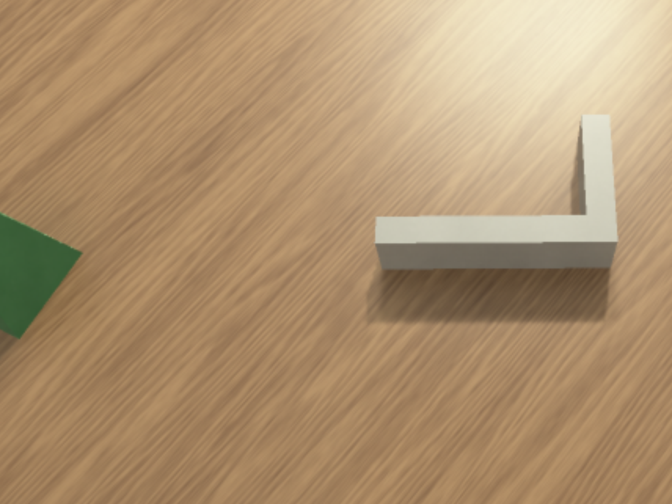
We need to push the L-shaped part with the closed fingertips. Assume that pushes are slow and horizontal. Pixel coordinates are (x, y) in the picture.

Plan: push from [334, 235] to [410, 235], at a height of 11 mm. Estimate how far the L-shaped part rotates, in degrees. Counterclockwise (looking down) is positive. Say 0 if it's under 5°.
0
